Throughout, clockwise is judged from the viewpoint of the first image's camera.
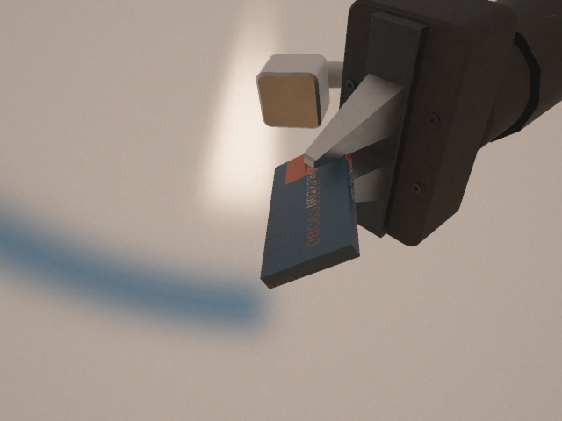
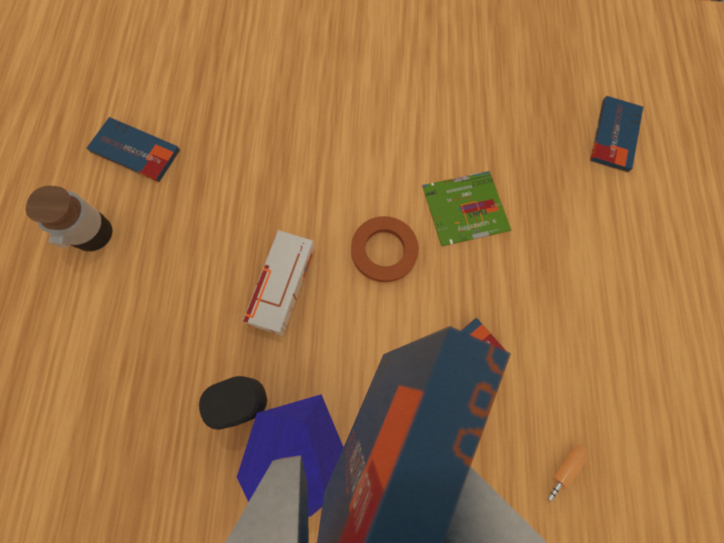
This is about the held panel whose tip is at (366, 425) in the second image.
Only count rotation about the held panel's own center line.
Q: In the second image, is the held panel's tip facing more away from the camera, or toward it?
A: away

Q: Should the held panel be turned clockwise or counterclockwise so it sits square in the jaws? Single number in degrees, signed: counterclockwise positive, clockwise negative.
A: -32

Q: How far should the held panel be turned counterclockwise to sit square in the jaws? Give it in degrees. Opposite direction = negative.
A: -32

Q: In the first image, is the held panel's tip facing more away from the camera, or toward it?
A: toward
